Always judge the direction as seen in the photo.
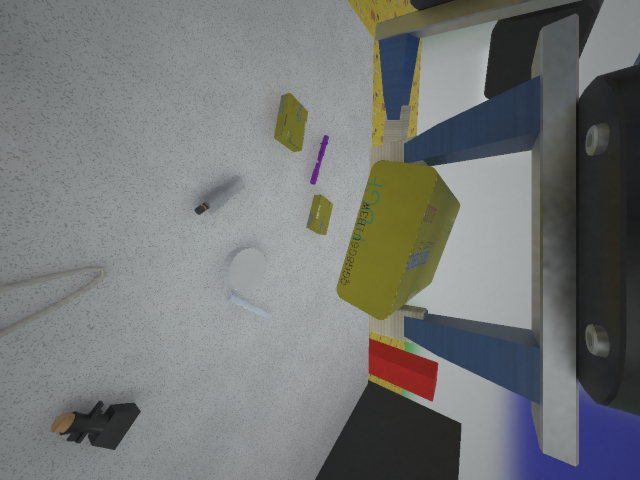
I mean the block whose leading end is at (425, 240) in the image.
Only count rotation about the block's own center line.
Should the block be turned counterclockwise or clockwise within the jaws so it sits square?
Counterclockwise
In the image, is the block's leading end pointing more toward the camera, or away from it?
Away
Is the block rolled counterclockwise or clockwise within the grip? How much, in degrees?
Clockwise, 18 deg
